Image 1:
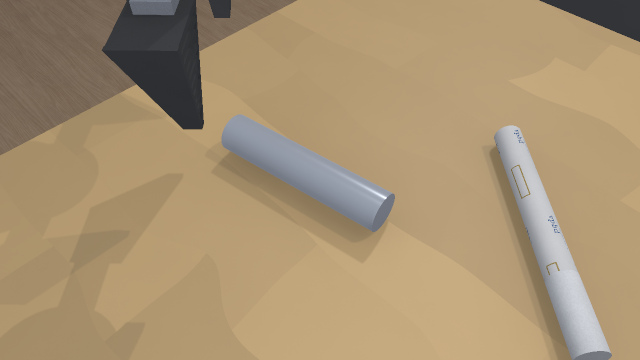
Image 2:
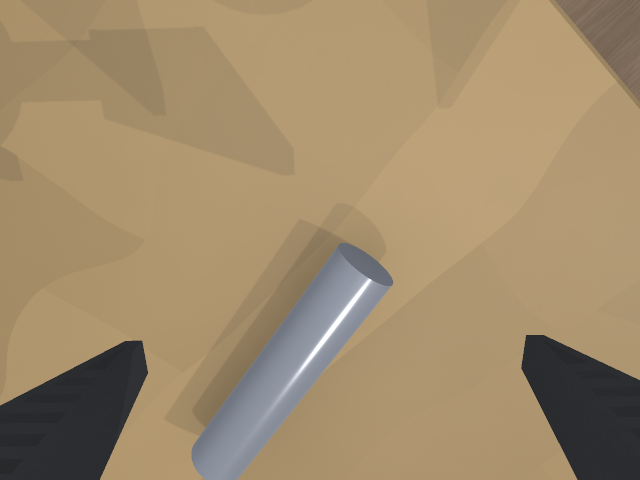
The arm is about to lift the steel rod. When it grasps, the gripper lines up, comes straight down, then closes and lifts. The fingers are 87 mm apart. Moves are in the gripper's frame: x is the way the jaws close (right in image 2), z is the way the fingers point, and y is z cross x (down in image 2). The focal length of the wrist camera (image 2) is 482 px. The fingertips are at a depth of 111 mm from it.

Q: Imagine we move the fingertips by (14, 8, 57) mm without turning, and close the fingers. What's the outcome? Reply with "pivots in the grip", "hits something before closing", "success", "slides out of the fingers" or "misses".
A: slides out of the fingers
